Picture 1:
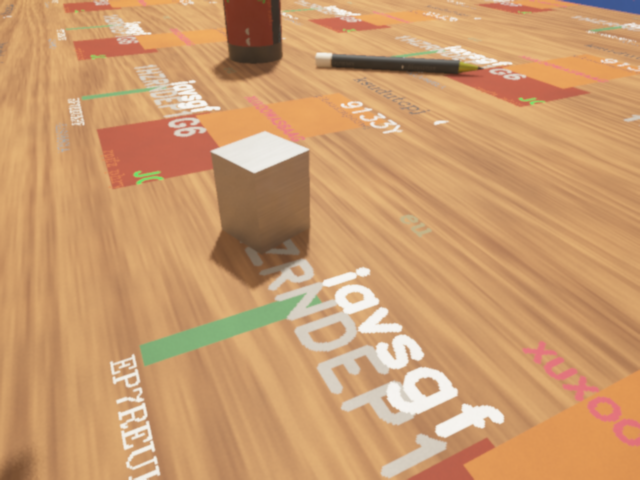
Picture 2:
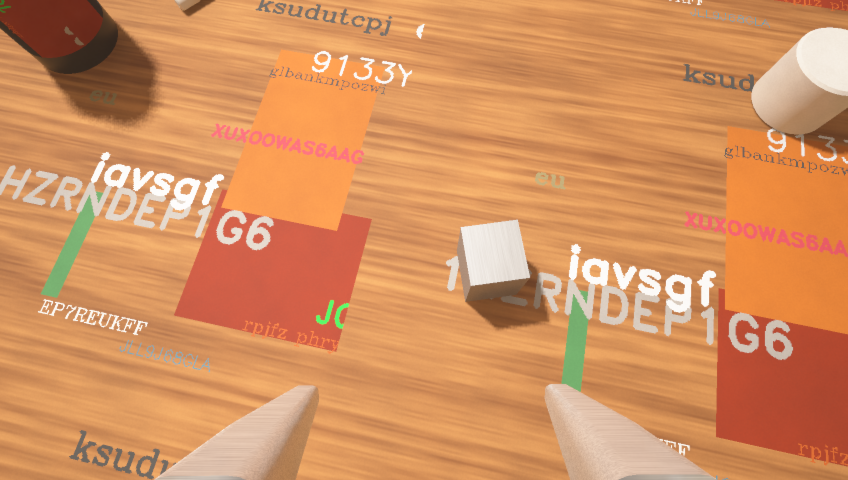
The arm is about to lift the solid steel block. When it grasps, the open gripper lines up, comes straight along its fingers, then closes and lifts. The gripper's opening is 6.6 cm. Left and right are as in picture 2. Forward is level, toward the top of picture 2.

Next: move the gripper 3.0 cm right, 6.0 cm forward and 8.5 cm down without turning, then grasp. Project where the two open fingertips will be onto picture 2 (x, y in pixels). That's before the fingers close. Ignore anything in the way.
[424, 271] and [556, 270]

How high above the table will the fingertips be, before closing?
1.6 cm

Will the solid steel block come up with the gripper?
Yes
